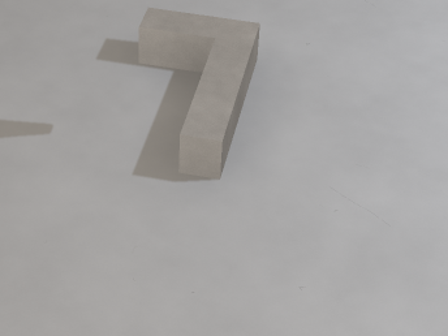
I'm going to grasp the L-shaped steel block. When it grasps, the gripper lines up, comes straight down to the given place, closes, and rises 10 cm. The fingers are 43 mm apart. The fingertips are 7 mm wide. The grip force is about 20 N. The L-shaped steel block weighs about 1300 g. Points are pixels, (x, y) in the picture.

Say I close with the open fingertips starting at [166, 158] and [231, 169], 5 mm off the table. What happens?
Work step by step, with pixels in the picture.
Way in: clear.
The fingers overlap it by 26 mm from their tips.
Width at the pads: 26 mm
Once gripped, the pads press on it head-on.
Weight: about 1300 g
Center of mass: [209, 78], 81 mm horizontally from the middle of where it's gripped
That's more twist than the pads can resist.
Answer: It swings in the fingers, since they grip too far from its center of mass.
